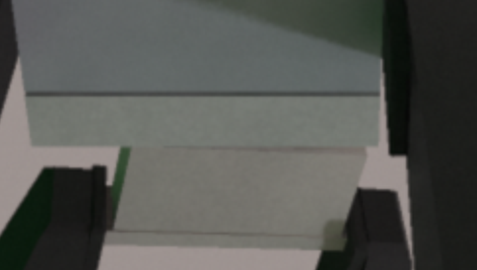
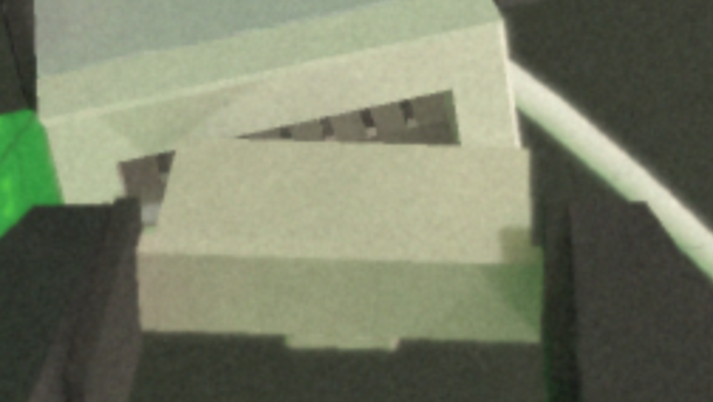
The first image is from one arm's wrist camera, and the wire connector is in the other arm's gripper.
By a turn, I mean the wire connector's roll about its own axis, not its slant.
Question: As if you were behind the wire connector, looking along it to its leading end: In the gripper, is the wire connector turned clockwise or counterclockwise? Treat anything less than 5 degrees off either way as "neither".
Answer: neither
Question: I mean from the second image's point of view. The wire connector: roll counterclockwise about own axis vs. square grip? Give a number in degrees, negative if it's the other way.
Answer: -2
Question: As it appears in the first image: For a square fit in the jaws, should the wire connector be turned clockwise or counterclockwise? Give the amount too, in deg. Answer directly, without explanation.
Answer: Clockwise, 2 degrees
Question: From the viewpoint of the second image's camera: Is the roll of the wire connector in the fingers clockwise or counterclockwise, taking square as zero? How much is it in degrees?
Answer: Clockwise, 2 degrees
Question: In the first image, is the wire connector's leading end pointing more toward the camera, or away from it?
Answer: Toward
